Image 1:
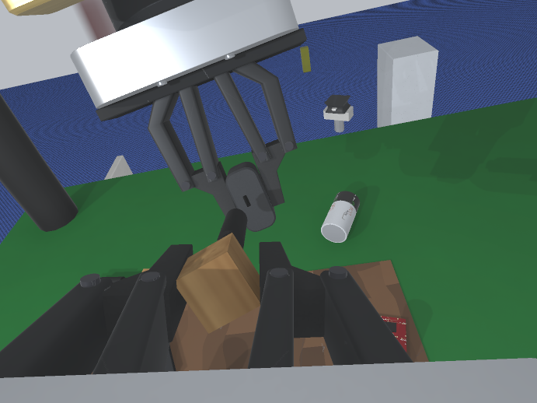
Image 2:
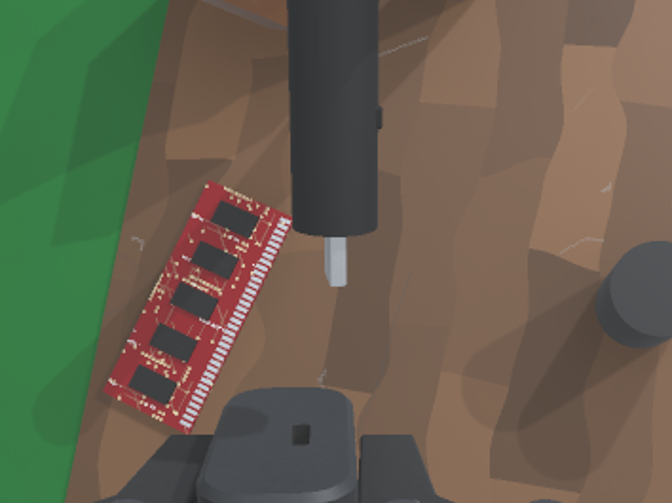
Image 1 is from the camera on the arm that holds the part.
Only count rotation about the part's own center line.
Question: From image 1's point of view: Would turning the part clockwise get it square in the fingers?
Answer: yes
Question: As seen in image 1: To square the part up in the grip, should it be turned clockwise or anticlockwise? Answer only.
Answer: clockwise
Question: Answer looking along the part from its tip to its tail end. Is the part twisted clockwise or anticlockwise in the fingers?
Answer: clockwise
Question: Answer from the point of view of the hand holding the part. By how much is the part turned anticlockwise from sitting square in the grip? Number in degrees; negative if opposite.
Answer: 29
